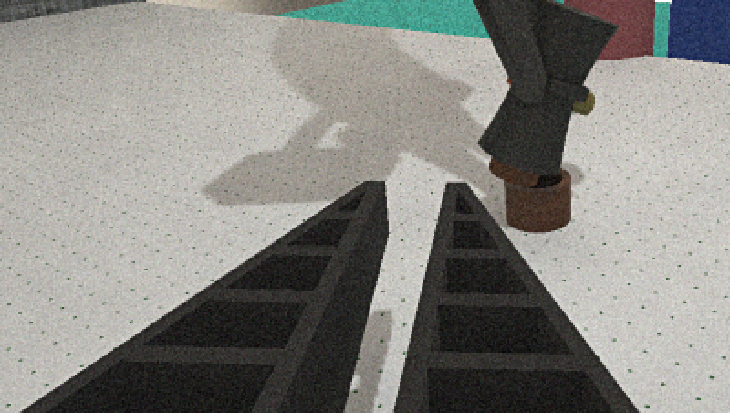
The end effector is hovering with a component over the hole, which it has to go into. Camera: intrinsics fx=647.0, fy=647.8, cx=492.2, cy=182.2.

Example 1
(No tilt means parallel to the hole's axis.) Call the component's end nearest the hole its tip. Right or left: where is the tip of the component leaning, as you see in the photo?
left
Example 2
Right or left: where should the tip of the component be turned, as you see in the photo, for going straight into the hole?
right
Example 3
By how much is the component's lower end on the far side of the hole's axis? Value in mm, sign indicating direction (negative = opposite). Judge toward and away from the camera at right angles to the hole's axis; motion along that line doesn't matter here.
-10.1
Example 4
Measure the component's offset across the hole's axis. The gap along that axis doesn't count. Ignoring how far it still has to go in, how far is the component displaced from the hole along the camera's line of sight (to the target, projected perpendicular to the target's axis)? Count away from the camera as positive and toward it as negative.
-10.1 mm
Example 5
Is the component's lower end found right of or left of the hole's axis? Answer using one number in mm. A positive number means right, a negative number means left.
-9.1
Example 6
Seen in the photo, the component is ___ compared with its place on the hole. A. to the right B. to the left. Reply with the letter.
B
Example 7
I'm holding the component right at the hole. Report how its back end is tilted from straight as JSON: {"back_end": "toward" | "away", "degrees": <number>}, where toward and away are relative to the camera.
{"back_end": "away", "degrees": 5}
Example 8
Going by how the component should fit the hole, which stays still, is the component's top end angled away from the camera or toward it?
The top end is angled 5 degrees away from the camera.
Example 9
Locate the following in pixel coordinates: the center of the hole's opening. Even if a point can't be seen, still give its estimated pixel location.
(537, 177)
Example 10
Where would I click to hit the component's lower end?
(511, 175)
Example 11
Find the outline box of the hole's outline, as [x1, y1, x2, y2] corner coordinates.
[512, 167, 562, 188]
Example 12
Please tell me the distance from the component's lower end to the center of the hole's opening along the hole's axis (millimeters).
5.6 mm
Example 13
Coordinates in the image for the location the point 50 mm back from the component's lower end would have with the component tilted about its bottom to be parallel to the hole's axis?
(505, 32)
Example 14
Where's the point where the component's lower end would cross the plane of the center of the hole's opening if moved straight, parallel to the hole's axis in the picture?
(512, 190)
